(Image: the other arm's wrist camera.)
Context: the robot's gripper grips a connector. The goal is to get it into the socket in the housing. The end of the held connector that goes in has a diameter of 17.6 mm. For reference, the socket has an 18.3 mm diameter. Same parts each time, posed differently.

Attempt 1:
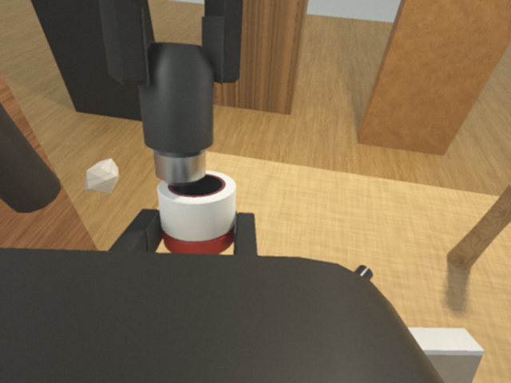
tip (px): (181,178)
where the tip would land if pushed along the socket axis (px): (181,183)

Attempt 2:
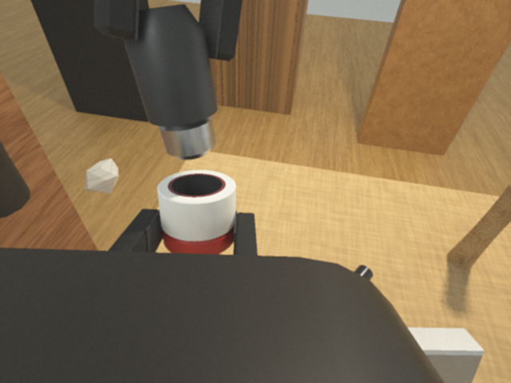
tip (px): (192,151)
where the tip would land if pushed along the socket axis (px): (194,181)

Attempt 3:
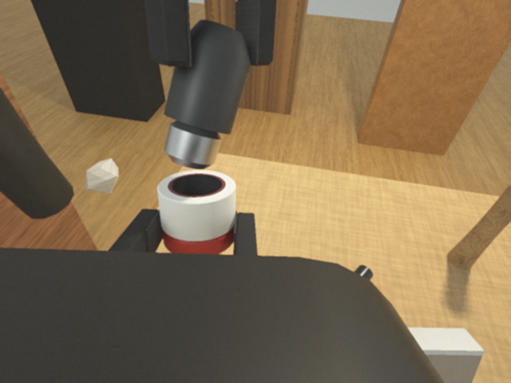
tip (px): (188,163)
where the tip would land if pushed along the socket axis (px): (189,185)

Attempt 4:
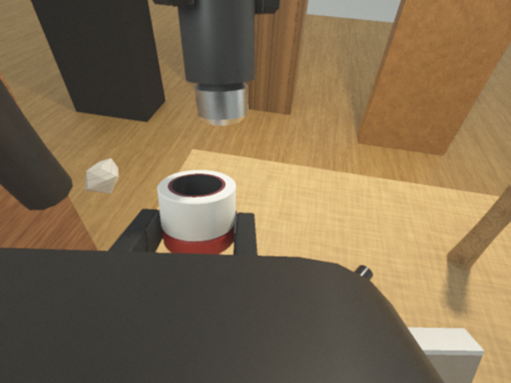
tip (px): (223,120)
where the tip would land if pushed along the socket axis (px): (223,177)

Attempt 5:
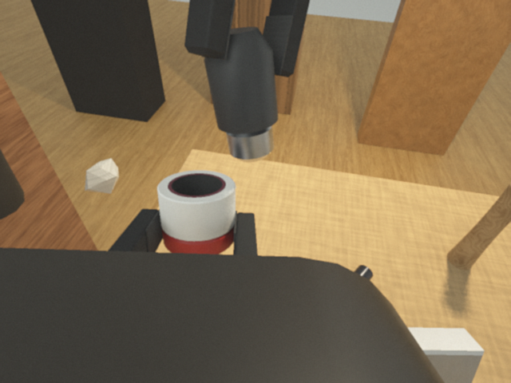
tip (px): (252,154)
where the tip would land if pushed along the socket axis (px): (251,171)
